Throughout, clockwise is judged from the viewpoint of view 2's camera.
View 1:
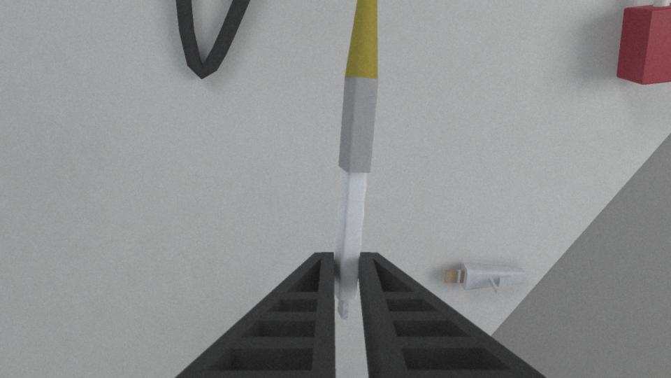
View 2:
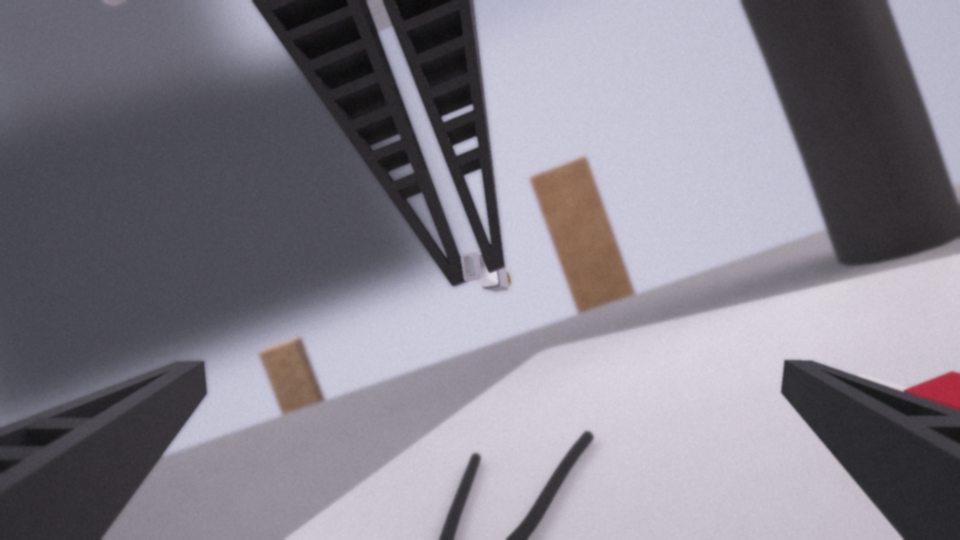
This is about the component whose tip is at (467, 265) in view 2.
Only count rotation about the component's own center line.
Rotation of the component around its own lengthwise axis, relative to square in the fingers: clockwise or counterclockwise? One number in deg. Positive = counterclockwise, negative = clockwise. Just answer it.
-13

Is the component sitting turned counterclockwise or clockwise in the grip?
clockwise
